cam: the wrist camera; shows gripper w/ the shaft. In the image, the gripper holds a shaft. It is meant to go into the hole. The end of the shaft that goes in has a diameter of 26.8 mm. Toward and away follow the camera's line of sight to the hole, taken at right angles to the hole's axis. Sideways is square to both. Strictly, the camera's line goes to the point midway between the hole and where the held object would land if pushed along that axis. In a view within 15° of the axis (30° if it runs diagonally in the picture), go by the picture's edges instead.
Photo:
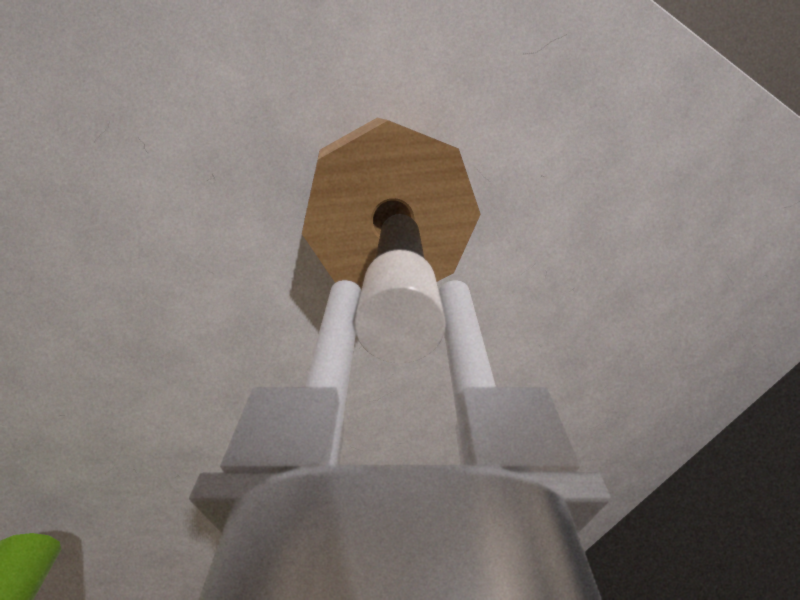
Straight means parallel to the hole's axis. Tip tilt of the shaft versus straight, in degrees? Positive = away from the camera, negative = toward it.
+8°
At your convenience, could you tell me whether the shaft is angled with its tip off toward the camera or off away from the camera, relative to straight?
Away
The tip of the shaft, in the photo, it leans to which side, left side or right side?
right
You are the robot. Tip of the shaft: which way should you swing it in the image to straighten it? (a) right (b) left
b
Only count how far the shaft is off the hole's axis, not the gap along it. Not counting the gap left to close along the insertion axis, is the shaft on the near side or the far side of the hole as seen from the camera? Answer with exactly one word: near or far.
far
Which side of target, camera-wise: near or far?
Far.
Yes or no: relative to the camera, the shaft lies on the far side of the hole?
Yes
